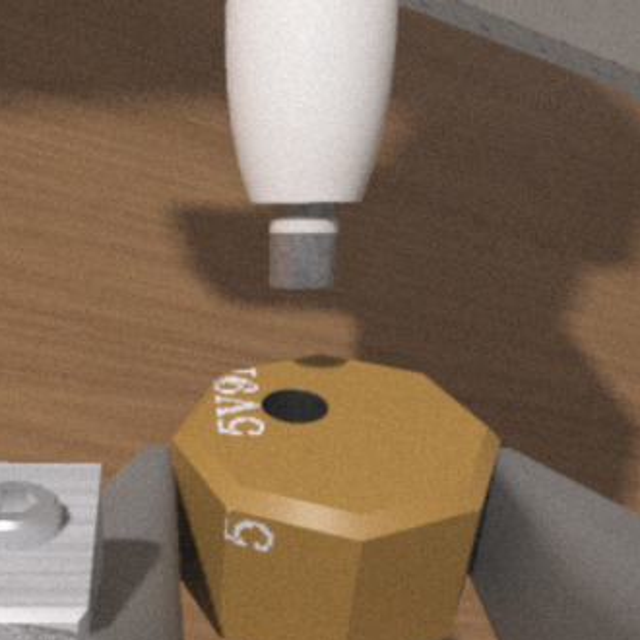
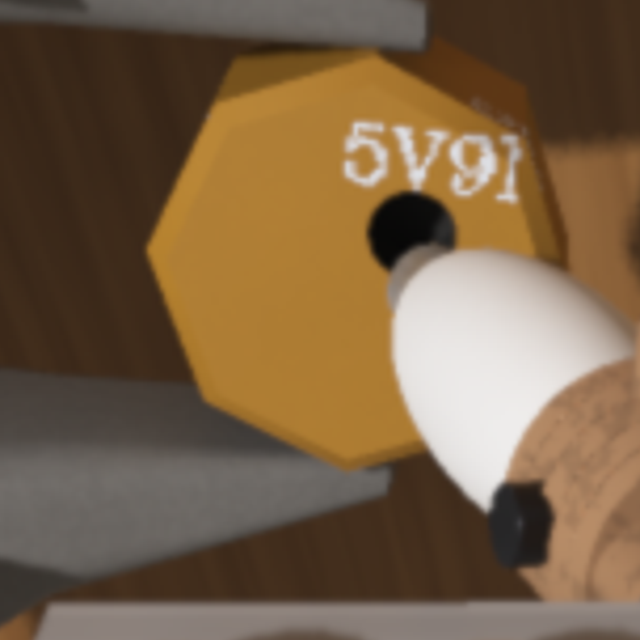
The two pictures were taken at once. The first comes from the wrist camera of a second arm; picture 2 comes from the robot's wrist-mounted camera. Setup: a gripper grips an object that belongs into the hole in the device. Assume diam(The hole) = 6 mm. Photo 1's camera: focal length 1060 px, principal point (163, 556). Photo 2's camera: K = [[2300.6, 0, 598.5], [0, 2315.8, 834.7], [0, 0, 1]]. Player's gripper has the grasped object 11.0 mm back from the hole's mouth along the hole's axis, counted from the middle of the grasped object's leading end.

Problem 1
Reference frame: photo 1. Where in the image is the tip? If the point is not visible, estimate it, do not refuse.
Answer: (302, 286)
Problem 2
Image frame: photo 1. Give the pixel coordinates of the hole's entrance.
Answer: (295, 405)
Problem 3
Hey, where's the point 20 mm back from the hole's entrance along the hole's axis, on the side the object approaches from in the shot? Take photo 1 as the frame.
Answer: (317, 189)
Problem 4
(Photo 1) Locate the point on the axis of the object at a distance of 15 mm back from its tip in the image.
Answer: (308, 97)
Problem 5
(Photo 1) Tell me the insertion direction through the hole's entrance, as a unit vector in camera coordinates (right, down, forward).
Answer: [-0.01, 0.78, 0.63]
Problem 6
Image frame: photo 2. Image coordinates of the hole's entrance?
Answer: (412, 235)
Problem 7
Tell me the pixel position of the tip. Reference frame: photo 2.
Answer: (428, 286)
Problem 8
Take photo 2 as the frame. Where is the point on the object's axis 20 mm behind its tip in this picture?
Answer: (540, 399)
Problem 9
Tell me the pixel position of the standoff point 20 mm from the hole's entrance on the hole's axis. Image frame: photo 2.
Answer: (399, 334)
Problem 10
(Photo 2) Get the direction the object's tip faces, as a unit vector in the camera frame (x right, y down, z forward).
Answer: [-0.38, -0.51, 0.77]
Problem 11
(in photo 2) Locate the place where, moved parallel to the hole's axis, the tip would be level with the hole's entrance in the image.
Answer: (433, 235)
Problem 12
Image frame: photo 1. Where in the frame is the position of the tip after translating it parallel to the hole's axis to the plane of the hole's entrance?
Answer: (291, 397)
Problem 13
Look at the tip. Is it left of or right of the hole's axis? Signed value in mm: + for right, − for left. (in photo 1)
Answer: -0.4
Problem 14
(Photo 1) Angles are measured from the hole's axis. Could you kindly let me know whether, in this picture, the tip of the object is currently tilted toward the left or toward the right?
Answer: The tip is tilted toward the right.
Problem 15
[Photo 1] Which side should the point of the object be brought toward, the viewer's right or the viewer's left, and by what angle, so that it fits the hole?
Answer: The viewer's left, 4°
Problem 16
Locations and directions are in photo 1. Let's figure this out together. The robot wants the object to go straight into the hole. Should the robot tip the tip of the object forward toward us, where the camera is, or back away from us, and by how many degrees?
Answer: Back away from us, 20 degrees.
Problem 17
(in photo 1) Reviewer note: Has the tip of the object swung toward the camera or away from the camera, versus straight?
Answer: The tip has swung 20° toward the camera.
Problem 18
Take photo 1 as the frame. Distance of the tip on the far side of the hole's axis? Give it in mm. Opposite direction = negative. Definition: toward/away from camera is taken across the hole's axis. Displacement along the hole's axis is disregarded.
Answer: +1.4
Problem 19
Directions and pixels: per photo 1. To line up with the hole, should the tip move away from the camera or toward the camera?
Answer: Toward
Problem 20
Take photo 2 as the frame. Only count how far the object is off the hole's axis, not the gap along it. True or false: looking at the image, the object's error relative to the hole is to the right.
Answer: True
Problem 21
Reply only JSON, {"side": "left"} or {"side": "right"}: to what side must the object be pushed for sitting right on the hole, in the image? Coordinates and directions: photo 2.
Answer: {"side": "left"}
